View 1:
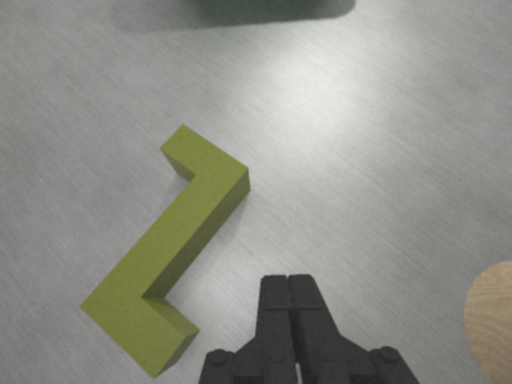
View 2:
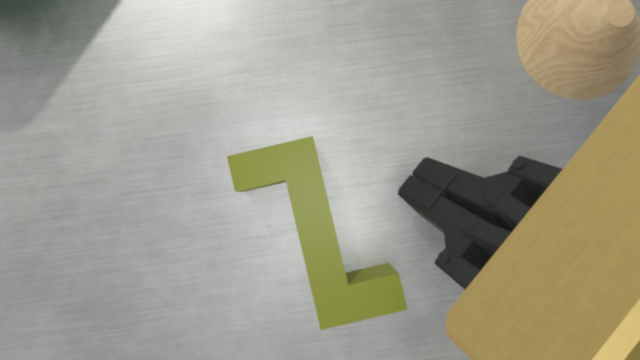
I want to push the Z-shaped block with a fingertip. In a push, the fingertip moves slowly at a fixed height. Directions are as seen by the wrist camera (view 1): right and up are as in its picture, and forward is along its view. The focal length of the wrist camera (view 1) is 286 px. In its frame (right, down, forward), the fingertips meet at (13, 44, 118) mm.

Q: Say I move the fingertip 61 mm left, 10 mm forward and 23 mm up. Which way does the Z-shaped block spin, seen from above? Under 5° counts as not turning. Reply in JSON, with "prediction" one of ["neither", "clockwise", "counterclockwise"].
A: {"prediction": "clockwise"}

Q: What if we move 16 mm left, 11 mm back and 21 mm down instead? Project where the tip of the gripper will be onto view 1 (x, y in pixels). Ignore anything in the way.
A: (248, 365)

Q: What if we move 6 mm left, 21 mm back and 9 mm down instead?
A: (277, 350)
